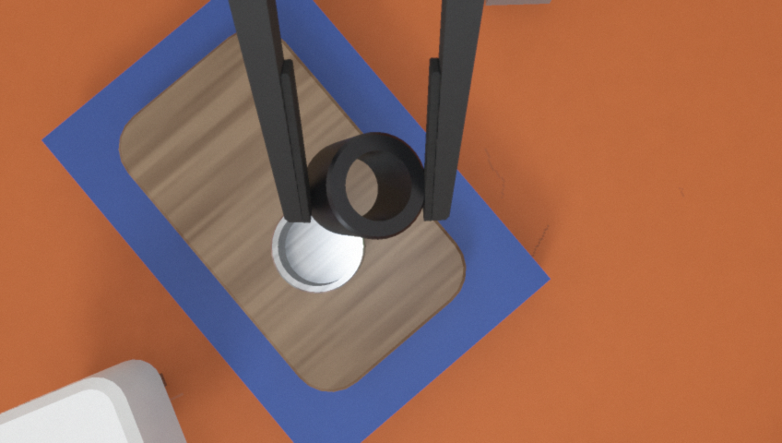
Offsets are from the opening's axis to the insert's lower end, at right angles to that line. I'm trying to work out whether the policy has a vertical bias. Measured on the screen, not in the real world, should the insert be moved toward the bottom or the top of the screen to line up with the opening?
Bottom
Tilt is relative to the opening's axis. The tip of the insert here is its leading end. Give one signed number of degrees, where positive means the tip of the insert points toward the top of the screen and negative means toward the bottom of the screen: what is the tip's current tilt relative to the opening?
3
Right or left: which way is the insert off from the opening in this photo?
It's off to the right.
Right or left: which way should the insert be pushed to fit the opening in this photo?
It should be pushed to the left.
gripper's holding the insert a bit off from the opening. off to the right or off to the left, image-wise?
to the right
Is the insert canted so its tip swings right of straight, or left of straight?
Left
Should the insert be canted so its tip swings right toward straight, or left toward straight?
Right
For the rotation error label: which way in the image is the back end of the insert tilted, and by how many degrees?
Right, 22°
